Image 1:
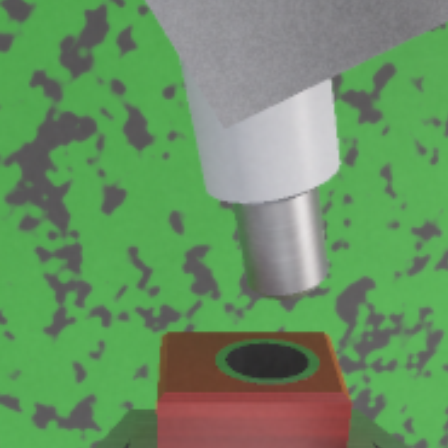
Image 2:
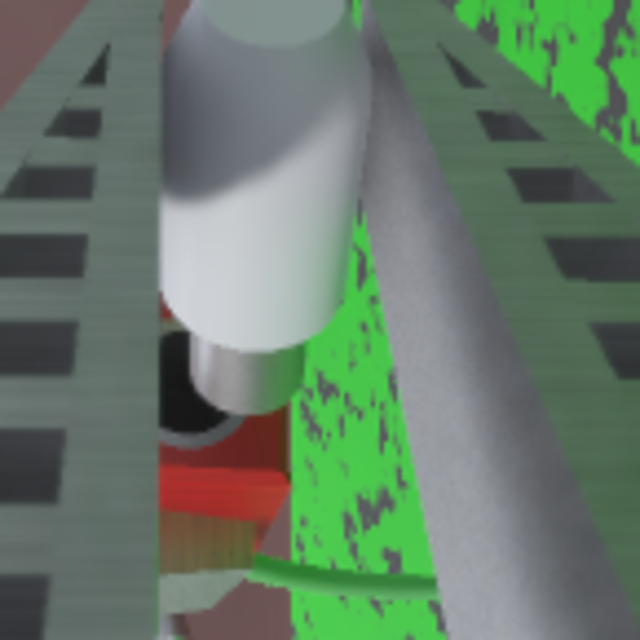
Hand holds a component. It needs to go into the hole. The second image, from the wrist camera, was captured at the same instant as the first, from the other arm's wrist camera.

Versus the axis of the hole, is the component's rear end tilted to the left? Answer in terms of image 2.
yes

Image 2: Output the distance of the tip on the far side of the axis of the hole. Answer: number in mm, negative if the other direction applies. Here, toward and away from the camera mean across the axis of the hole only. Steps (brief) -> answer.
Image 2: tip at (246, 376), hole at (185, 381)
Image 1: tip at (289, 285), hole at (267, 360)
Let g be the gap along the axis, d the offset away from image 2's camera, and s the offset to the right in image 2
s ≈ 4.9 mm
In image 2 it looks 1.9 mm out along the axis: 0.41 g + 0.91 d - 0.04 s = 1.9
In image 1 it looks 9.1 mm out along the axis: 0.9 g + 0.09 d + 0.42 s = 9.1
Solving: g = 8.0 mm, d = -1.3 mm
=> -1.3

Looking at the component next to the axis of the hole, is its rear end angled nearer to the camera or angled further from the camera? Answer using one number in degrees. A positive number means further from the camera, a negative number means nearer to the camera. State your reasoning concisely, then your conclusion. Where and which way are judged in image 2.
If it were straight, the component would be seen about 25° from end-on
It's seen about 35° from end-on
Its rear end leans 35 - 25 = 10° further from the camera, so its tip points nearer to the camera
=> +10

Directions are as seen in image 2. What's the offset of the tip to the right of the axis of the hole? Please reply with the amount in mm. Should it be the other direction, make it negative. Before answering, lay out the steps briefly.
Tip at (246, 376), hole at (185, 381)
Gap along the axis ≈ 7.9 mm
Pushed straight in, it lands at (232, 411)
Its miss has a component of 54.2 px to the right
Scale that way ≈ 11.07 px/mm
Offset = 54.2 / 11.07 = 4.9 mm
=> +4.9

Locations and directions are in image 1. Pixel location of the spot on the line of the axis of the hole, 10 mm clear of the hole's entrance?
(271, 282)

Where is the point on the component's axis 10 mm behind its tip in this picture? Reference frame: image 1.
(277, 207)

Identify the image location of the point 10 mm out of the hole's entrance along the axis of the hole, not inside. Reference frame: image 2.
(199, 335)

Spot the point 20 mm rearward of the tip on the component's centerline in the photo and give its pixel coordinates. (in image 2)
(256, 225)

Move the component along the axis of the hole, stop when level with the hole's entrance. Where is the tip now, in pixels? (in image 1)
(285, 345)

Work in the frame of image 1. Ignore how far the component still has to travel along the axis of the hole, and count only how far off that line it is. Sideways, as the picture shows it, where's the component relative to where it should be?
Too far right

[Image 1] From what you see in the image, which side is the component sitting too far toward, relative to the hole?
The right

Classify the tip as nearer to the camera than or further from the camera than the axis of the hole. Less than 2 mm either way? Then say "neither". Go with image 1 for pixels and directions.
further

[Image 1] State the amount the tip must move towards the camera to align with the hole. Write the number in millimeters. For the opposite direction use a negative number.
+4.6
